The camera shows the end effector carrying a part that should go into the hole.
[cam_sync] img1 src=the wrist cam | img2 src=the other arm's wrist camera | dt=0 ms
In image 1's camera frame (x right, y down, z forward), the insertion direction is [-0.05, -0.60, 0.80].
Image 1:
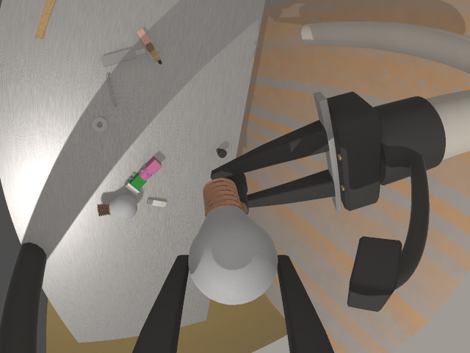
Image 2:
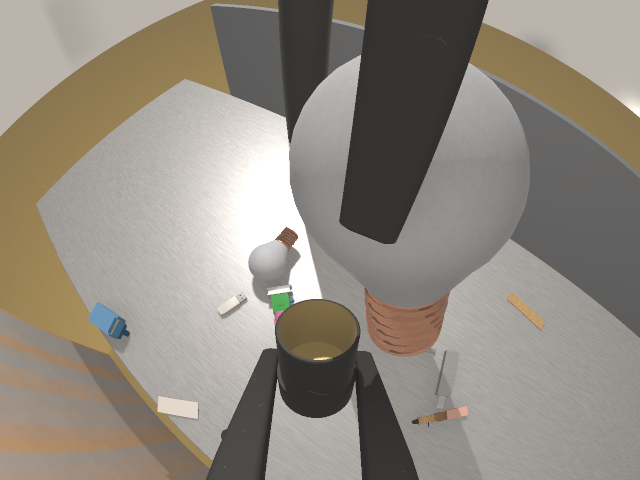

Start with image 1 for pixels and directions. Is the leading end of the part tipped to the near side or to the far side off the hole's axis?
near side
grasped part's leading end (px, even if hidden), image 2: (404, 326)
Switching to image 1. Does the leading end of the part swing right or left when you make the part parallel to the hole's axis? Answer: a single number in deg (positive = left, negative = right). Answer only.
-8
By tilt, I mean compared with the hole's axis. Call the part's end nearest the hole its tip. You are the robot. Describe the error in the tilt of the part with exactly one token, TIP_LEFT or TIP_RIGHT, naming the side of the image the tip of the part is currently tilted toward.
TIP_LEFT
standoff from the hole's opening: 4.1 mm
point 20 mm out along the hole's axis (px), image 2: (318, 285)
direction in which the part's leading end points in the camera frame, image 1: [-0.18, -0.70, 0.69]
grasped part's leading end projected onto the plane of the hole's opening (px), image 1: (219, 185)
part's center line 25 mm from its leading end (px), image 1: (224, 216)
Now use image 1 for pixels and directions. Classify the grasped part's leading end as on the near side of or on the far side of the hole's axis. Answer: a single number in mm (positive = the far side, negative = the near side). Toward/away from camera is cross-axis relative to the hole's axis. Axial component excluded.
-28.3
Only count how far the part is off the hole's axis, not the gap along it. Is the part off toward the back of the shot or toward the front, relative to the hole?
Toward the front
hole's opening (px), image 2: (317, 327)
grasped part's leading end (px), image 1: (219, 189)
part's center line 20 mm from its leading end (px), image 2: (407, 286)
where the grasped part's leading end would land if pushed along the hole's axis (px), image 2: (401, 333)
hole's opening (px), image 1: (231, 211)
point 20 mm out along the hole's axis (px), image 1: (232, 229)
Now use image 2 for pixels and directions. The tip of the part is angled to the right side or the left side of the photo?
It is angled to the right side.
